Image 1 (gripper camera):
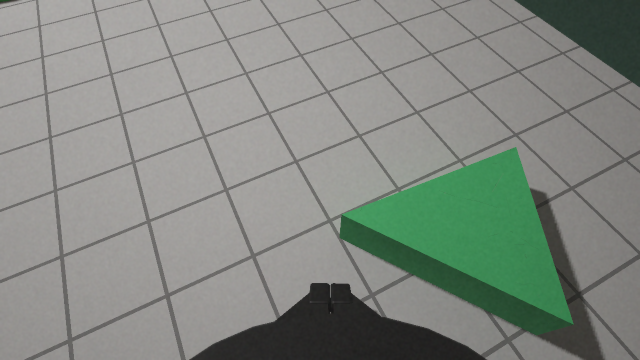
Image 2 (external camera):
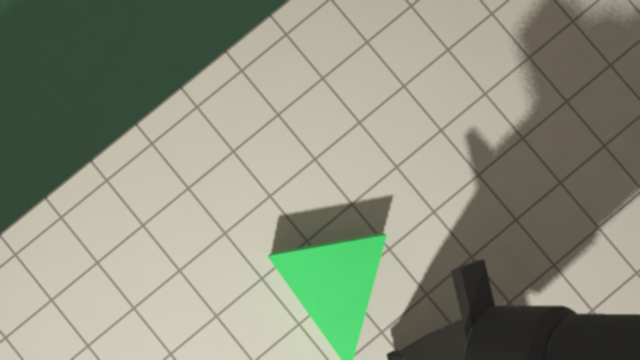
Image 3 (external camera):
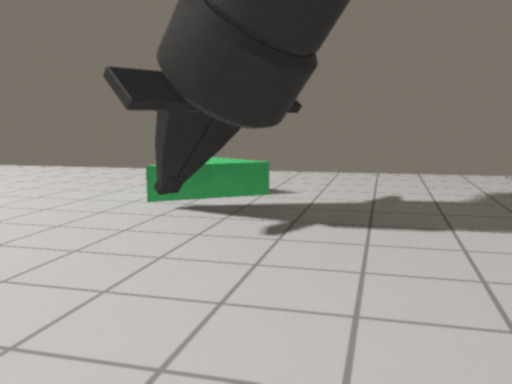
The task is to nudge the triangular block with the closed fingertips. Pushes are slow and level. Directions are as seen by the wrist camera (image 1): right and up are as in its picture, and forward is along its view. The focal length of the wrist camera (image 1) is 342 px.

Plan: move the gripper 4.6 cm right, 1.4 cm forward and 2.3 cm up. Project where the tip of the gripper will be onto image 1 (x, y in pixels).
(436, 225)

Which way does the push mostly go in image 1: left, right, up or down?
right

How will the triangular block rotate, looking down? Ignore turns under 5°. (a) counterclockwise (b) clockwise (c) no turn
b
